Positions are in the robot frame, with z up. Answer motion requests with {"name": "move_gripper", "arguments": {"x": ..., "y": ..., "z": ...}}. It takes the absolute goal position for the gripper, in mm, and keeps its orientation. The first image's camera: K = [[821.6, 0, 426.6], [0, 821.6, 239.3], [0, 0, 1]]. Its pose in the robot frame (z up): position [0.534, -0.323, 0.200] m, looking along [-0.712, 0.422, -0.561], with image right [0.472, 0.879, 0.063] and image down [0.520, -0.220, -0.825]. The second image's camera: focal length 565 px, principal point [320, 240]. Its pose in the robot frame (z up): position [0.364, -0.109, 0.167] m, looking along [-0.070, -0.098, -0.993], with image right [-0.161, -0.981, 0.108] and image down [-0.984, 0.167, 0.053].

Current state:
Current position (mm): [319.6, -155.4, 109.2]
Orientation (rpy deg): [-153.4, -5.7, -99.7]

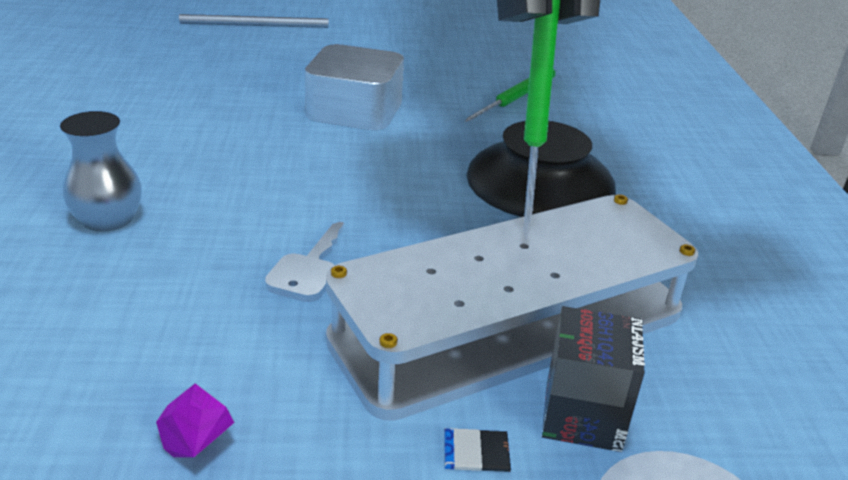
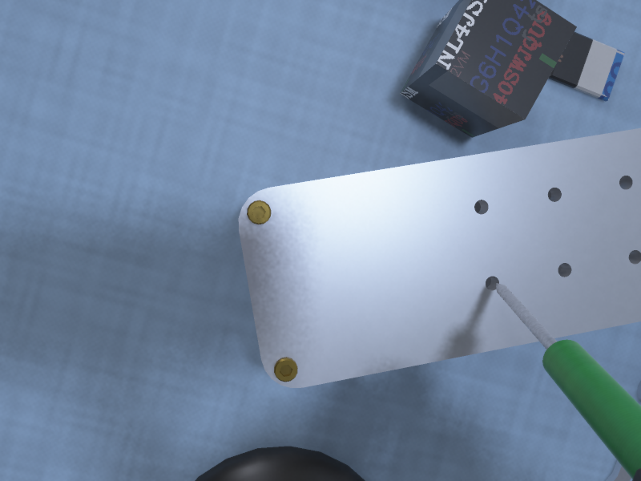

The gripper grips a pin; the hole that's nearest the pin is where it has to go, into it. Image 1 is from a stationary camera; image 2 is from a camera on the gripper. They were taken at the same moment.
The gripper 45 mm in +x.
{"name": "move_gripper", "arguments": {"x": 364.6, "y": -155.4, "z": 109.2}}

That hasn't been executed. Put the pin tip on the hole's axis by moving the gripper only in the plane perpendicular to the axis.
{"name": "move_gripper", "arguments": {"x": 319.3, "y": -155.5, "z": 109.2}}
